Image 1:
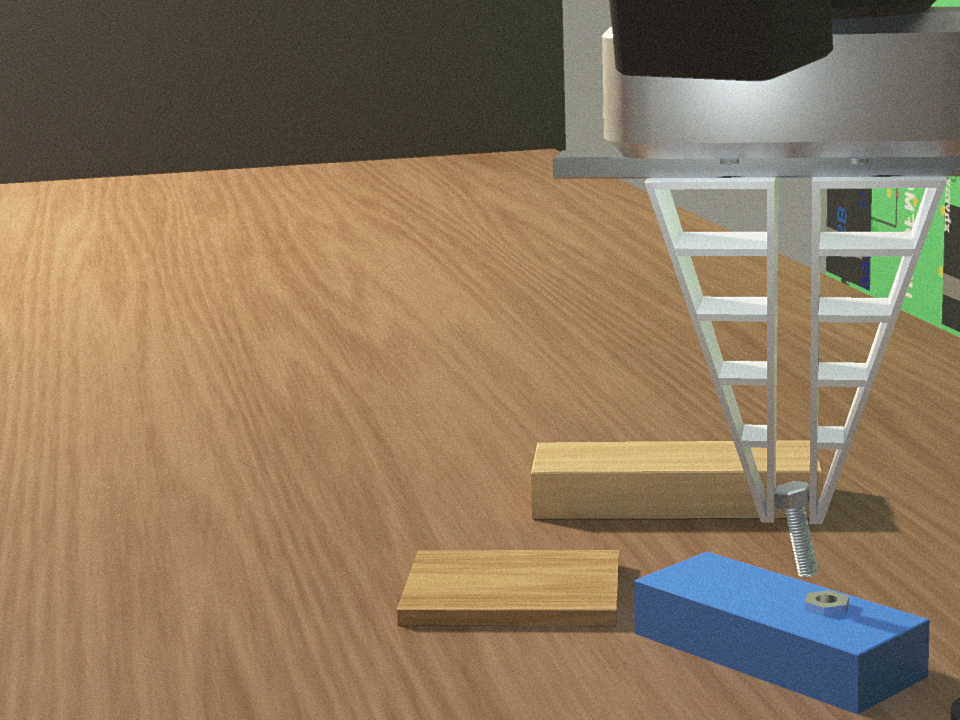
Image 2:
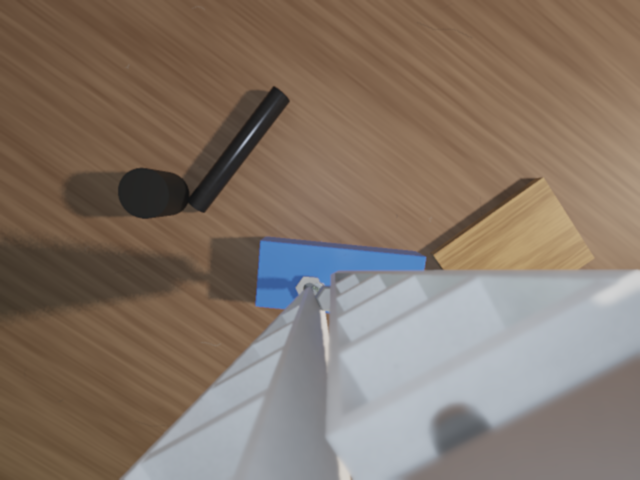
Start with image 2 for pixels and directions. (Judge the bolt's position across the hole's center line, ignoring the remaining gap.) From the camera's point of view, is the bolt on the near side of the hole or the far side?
The near side.
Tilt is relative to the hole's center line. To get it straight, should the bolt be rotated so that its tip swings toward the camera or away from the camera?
Toward the camera
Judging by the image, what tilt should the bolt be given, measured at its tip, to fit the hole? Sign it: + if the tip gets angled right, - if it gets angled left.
9°
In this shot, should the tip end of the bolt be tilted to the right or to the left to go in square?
It should be tilted to the right.
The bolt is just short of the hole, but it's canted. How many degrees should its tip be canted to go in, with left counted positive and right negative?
-9°
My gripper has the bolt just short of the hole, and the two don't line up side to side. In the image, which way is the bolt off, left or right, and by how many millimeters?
Right, 4.4 mm
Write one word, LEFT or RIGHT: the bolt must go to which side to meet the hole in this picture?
LEFT
